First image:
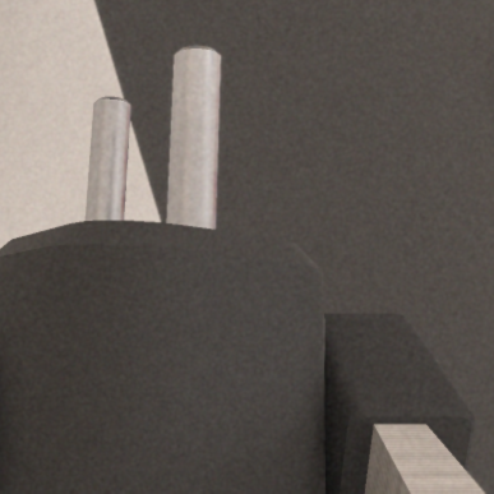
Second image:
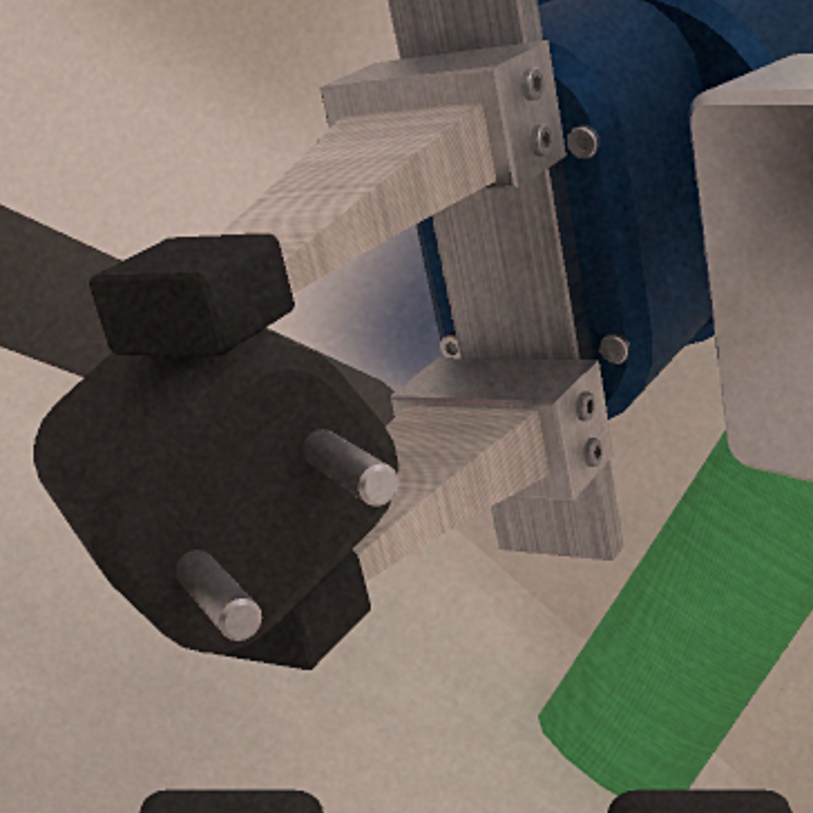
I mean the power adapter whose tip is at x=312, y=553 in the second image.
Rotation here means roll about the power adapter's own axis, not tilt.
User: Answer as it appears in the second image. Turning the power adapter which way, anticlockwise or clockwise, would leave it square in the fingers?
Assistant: clockwise
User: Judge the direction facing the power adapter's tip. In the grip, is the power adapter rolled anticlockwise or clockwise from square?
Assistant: anticlockwise
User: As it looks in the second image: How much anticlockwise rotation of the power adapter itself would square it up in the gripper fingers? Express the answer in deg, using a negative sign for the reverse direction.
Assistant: -24
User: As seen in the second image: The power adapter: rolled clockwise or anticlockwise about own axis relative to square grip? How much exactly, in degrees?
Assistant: 24 deg anticlockwise
